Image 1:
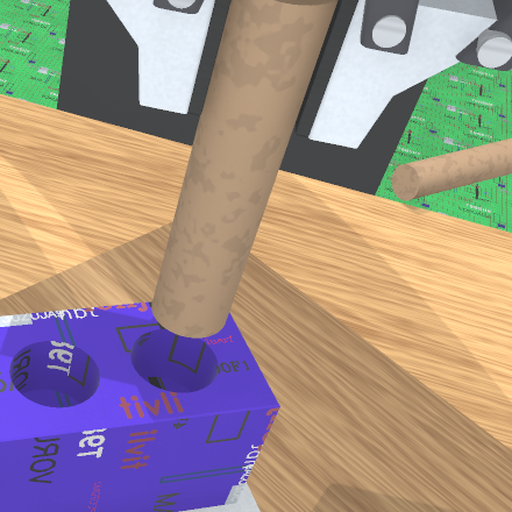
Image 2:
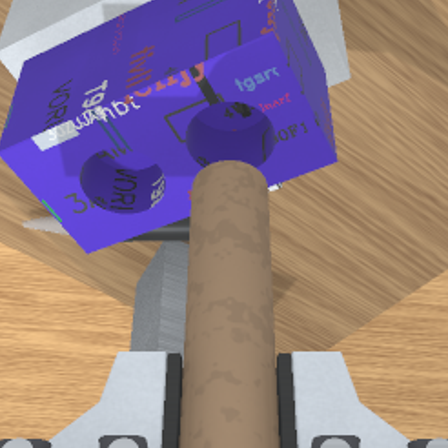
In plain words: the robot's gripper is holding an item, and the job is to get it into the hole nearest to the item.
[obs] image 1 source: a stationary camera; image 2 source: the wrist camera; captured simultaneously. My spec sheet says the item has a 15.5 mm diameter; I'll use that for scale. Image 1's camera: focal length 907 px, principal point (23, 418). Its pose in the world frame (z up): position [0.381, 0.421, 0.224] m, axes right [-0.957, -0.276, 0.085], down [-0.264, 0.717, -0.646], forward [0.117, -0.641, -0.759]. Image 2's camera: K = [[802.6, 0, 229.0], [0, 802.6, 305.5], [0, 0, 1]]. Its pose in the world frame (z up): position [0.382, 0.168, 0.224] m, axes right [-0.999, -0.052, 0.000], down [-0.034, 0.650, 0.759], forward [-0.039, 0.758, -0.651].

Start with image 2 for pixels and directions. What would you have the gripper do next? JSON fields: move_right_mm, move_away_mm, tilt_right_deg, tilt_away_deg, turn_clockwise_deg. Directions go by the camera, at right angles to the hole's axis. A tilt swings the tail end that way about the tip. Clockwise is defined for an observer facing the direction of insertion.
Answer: {"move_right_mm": 0.1, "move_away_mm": -1.0, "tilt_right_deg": 0, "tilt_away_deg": 0, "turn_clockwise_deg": 0}
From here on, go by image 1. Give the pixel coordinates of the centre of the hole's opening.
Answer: (174, 359)
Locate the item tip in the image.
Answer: (188, 311)
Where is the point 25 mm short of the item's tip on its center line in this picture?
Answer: (219, 211)
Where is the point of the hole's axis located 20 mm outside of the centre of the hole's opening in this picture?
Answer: (195, 290)
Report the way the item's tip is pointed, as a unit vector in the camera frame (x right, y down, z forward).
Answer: [-0.08, 0.64, 0.76]
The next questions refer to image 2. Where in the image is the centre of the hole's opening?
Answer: (230, 139)
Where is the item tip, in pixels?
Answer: (229, 190)
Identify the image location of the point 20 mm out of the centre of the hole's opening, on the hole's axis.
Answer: (230, 202)
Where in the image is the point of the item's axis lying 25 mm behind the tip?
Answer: (229, 281)
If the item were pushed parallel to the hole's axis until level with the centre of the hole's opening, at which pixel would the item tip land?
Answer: (229, 143)
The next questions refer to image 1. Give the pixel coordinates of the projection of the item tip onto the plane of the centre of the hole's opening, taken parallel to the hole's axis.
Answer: (173, 362)
